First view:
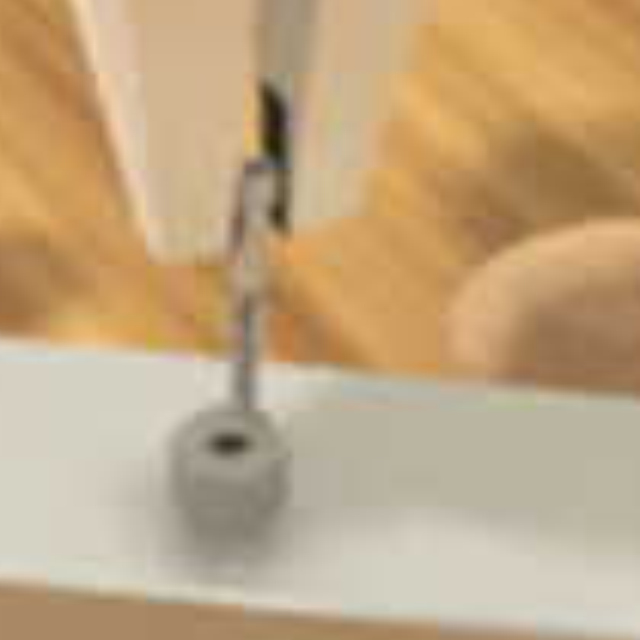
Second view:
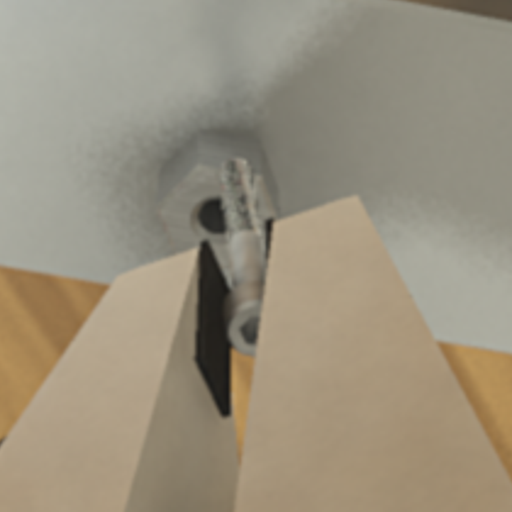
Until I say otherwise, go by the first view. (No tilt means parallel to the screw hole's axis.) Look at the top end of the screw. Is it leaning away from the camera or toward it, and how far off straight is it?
Away from the camera, 4 degrees
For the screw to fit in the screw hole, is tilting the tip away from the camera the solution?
Yes
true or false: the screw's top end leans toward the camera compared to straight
false
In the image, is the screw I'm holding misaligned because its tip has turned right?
No
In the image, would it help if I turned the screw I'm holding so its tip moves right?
Yes
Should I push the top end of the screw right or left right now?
Left
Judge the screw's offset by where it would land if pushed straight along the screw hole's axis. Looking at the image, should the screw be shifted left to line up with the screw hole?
Yes
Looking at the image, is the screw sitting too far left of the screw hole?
No
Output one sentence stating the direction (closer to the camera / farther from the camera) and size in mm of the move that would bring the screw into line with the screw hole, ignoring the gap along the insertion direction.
Move it 5.3 mm closer to the camera.
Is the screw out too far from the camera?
Yes
